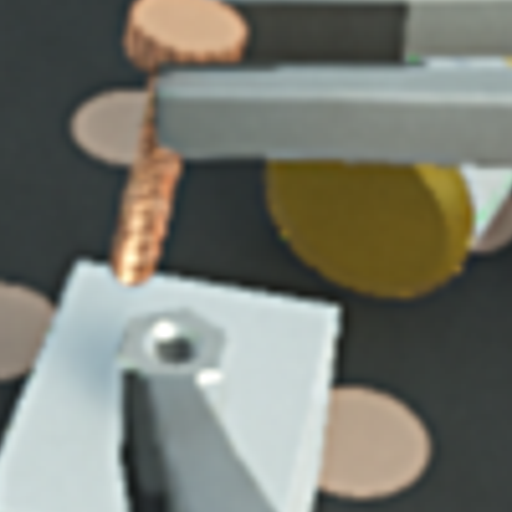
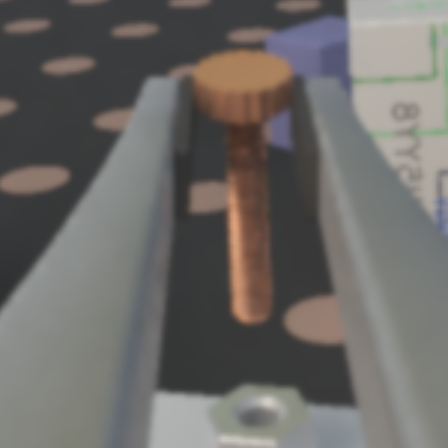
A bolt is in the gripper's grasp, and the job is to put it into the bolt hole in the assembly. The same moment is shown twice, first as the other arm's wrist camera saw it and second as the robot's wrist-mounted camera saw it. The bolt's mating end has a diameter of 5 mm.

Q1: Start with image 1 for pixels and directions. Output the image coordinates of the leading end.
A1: [130, 273]
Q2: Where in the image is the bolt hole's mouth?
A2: [174, 344]
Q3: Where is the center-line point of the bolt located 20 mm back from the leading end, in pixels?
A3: [163, 132]
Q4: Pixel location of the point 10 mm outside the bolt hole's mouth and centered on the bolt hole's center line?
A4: [177, 280]
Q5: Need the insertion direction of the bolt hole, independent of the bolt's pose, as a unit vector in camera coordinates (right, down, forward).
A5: [0.00, 0.80, 0.61]
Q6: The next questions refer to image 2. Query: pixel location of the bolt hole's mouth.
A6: [258, 411]
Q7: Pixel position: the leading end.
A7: [252, 311]
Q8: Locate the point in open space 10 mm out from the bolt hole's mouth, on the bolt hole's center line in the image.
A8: [253, 338]
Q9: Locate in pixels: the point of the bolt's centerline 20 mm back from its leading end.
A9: [246, 175]
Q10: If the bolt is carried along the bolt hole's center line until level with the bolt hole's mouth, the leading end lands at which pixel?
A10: [257, 389]
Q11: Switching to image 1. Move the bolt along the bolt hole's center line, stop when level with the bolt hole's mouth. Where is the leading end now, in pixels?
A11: [128, 344]
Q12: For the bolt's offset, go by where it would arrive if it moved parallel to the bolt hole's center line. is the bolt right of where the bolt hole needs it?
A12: no
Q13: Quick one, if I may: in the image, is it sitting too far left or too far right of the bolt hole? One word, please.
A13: left
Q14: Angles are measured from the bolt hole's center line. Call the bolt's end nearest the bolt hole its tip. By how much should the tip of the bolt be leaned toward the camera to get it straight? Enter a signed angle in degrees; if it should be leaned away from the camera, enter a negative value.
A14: -2°
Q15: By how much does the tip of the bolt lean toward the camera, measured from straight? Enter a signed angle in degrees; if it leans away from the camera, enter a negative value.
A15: 2°
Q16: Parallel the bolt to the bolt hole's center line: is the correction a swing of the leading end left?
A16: No
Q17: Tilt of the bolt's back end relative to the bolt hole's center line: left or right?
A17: Right
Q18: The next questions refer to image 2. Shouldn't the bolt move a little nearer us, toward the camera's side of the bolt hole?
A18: Yes
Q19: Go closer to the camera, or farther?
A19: Closer.
